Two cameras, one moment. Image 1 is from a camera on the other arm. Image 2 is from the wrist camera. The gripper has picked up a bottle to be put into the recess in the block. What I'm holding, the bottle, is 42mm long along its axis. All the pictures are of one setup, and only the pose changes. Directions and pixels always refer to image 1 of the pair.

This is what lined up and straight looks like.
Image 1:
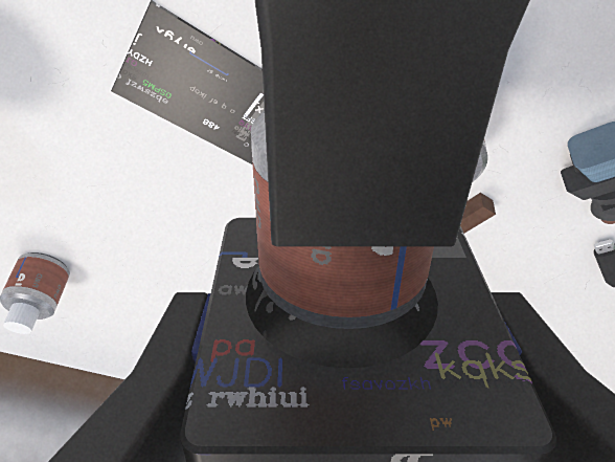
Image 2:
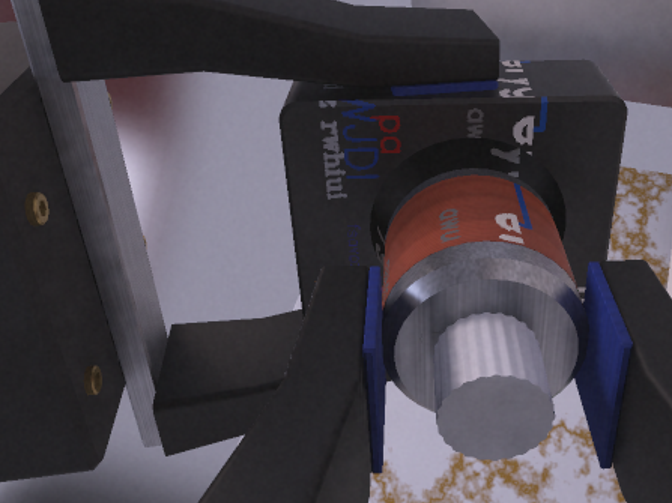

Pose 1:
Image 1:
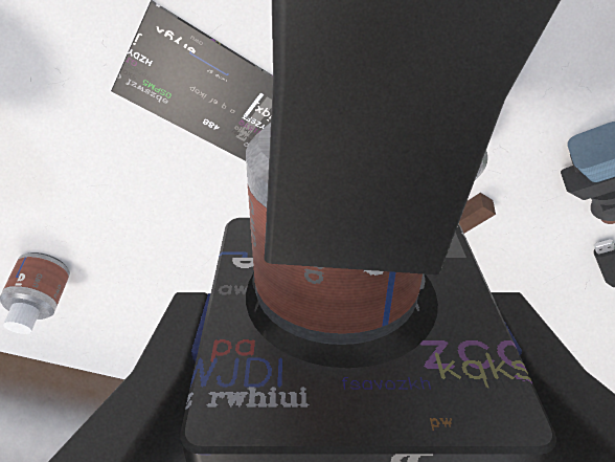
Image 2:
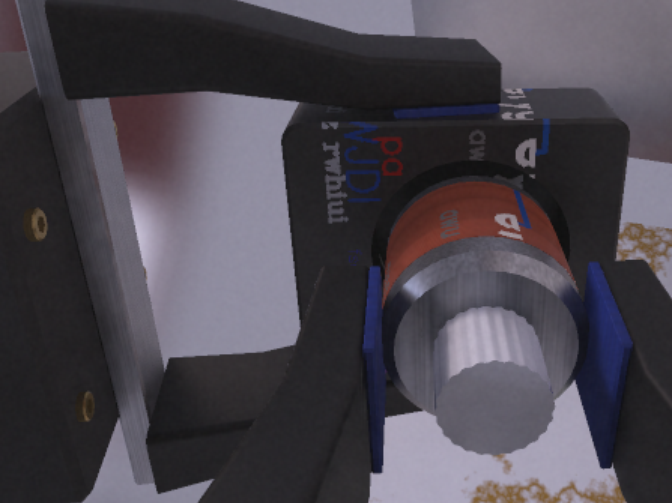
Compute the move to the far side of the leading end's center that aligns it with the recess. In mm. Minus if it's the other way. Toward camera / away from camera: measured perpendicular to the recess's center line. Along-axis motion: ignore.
0
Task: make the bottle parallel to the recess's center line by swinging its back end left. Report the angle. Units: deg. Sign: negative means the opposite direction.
0
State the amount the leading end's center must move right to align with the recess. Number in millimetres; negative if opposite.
1
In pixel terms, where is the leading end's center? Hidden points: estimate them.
(335, 292)
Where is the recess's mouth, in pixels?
(340, 292)
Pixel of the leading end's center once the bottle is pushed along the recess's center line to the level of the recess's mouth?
(335, 292)
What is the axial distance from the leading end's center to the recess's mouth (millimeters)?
0

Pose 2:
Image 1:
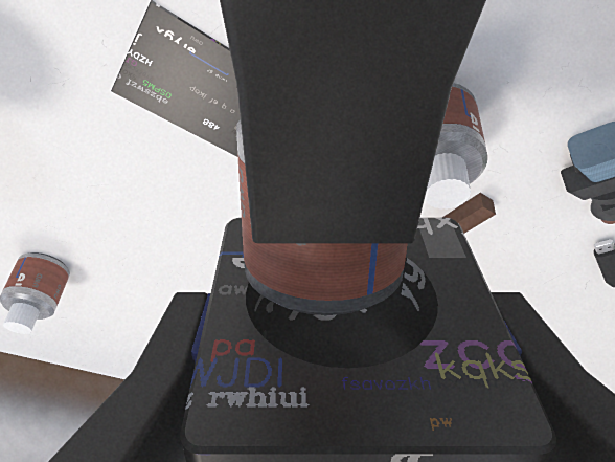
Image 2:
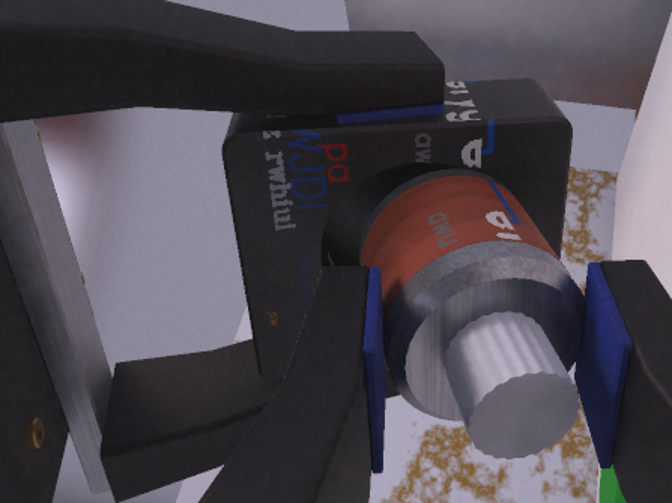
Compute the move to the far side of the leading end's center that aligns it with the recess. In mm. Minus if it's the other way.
-3
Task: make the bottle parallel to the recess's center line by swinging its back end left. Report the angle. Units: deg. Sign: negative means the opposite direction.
0
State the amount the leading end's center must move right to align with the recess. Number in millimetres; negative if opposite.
3
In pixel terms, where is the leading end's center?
(323, 273)
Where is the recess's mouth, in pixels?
(340, 292)
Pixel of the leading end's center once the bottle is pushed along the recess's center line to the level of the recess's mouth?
(322, 280)
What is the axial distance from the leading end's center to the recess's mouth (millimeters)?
2

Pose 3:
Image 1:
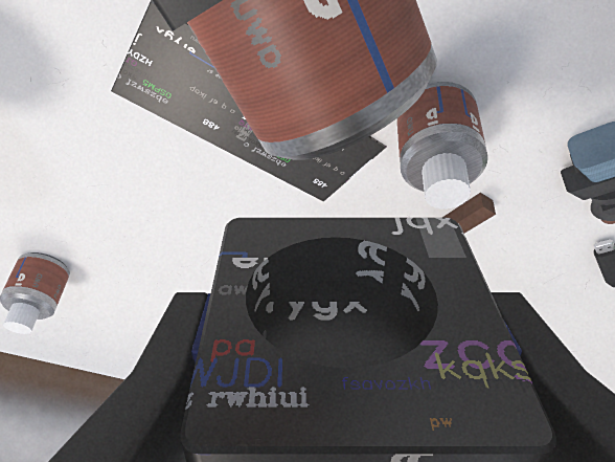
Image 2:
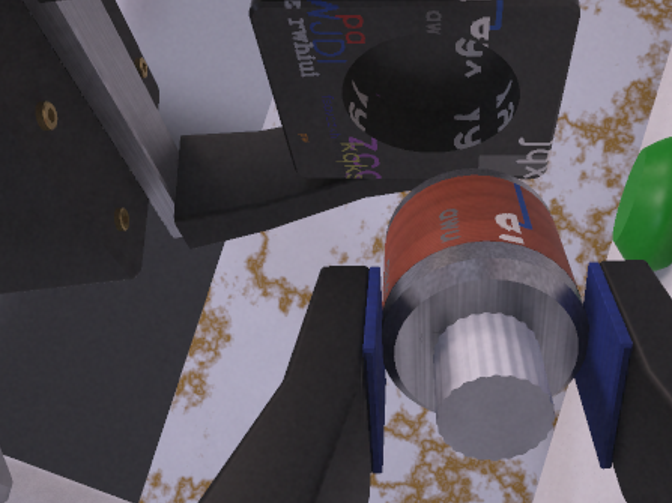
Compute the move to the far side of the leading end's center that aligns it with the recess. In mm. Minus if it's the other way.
-7
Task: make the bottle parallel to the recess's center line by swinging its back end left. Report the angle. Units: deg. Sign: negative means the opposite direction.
-28
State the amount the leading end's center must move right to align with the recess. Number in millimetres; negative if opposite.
0
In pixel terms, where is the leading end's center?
(350, 112)
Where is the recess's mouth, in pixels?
(340, 292)
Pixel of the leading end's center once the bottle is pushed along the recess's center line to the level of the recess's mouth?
(340, 267)
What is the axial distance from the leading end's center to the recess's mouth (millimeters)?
32

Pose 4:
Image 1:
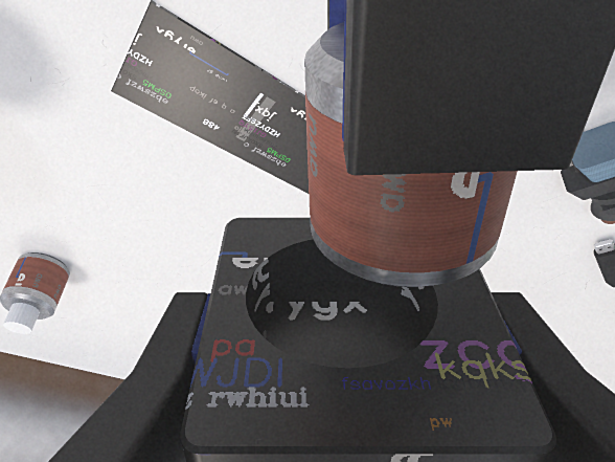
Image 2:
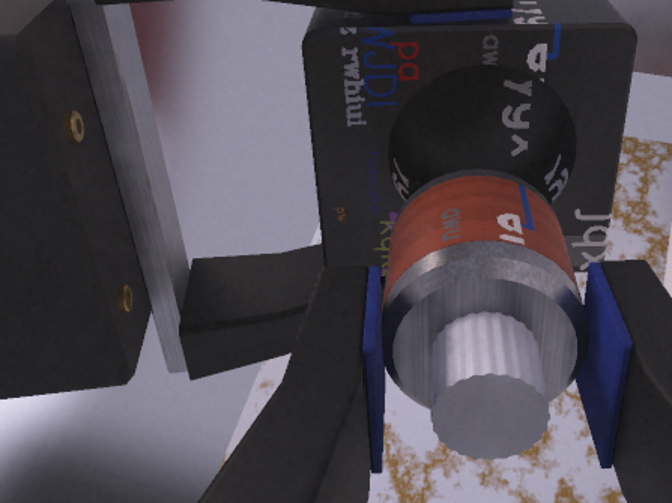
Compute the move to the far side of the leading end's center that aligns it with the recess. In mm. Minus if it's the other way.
1
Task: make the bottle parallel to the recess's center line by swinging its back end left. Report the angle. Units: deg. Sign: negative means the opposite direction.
-2
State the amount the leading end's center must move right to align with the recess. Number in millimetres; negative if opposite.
-9
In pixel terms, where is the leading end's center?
(400, 233)
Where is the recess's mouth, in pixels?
(340, 292)
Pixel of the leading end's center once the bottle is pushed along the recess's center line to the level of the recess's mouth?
(390, 301)
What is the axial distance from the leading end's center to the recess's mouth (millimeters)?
15
